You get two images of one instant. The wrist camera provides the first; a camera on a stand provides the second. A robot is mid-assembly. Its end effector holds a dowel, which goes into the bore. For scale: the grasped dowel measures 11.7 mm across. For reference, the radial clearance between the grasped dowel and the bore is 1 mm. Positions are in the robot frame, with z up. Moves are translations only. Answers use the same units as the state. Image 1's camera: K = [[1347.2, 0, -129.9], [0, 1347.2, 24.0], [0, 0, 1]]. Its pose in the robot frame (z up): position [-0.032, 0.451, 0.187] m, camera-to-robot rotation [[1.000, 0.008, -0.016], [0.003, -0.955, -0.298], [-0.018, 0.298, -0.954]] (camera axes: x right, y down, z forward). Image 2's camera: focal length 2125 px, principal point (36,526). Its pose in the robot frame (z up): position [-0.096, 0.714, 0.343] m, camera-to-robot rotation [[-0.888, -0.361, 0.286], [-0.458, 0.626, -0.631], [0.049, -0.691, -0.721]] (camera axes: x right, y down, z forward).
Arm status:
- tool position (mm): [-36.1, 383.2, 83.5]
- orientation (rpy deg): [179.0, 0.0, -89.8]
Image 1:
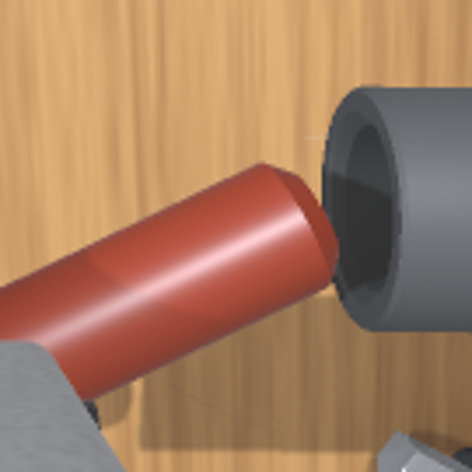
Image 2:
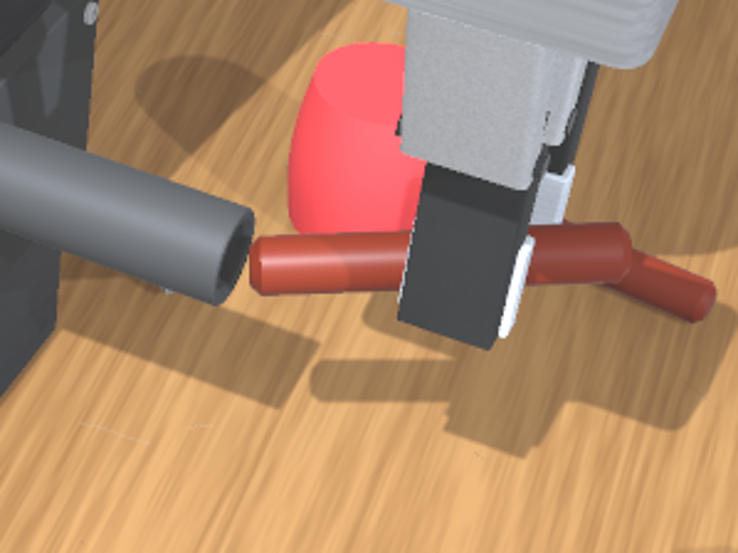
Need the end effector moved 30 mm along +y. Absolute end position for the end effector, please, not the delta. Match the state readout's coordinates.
[-36.1, 413.2, 83.5]
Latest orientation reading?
[179.0, 0.0, -89.8]
